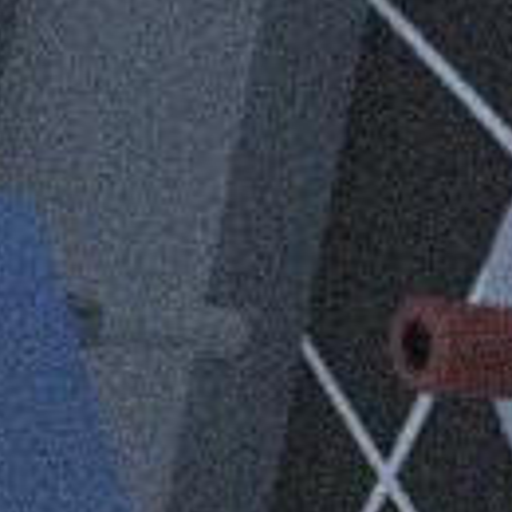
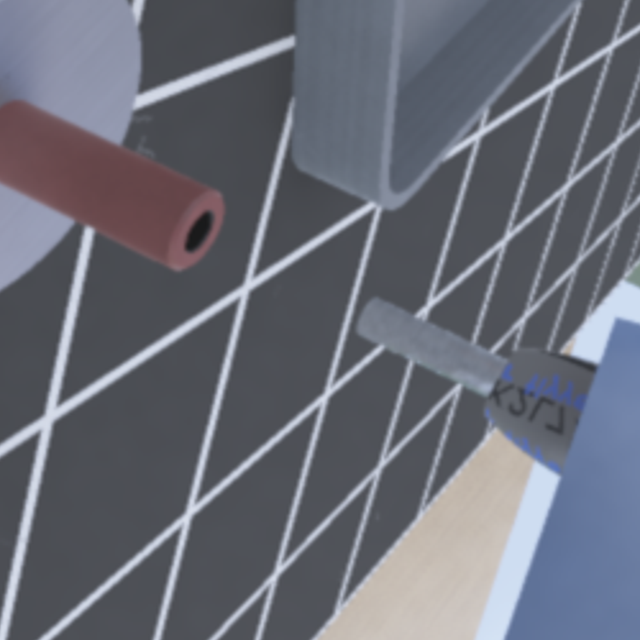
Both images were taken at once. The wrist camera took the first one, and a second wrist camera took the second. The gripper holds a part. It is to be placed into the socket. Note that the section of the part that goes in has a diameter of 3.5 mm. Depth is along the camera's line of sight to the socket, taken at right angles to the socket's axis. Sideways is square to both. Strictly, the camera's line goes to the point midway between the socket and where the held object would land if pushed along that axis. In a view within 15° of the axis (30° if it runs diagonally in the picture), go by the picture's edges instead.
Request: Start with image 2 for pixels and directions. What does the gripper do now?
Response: It's lined up and straight, so push it straight in.
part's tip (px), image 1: (234, 332)
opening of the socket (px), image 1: (415, 345)
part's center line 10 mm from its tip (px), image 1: (126, 324)
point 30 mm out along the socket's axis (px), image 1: (104, 323)
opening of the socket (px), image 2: (199, 231)
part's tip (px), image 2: (367, 315)
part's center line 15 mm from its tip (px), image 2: (515, 387)
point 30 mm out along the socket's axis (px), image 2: (484, 369)
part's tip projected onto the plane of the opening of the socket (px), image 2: (198, 234)
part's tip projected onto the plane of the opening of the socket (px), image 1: (417, 345)
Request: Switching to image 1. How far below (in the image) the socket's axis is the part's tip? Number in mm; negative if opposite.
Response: 0.0
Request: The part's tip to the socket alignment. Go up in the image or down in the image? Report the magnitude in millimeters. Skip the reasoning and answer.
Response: 0.0 mm
